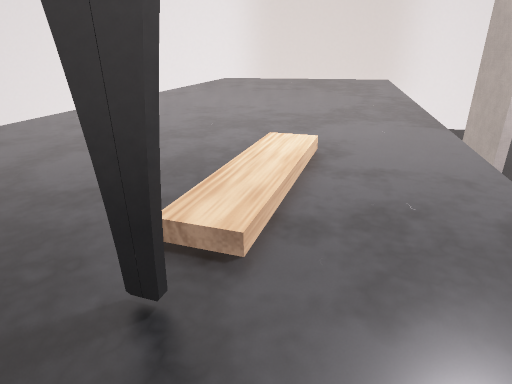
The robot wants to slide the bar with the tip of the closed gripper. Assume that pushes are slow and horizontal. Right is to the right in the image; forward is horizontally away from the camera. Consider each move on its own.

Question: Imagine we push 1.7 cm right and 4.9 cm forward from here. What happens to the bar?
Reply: It slides along with almost no turn.

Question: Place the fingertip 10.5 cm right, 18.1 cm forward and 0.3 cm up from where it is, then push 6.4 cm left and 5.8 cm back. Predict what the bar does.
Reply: It slides, and turns counterclockwise by about 10° (seen from above).

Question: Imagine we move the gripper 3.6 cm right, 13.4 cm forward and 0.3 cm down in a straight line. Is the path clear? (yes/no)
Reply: no
